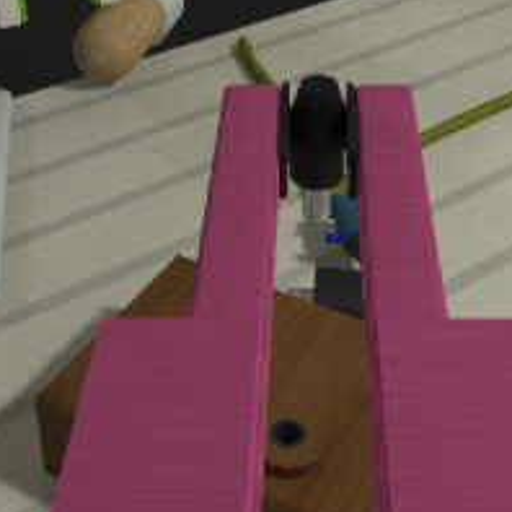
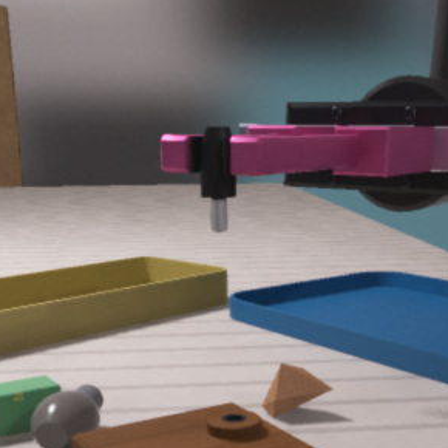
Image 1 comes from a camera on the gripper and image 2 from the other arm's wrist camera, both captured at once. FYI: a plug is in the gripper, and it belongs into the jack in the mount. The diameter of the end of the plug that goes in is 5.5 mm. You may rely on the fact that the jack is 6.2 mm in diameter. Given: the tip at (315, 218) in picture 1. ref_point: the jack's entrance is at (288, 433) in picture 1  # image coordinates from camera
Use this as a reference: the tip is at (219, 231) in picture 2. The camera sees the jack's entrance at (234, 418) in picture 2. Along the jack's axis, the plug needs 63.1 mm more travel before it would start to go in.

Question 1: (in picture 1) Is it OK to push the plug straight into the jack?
Not yet. Move the plug 5.3 mm left. Then guide it straight in.
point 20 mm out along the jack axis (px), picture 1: (289, 370)
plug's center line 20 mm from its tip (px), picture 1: (317, 136)
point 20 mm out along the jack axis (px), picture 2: (233, 362)
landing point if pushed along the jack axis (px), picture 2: (221, 415)
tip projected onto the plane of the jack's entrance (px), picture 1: (310, 435)
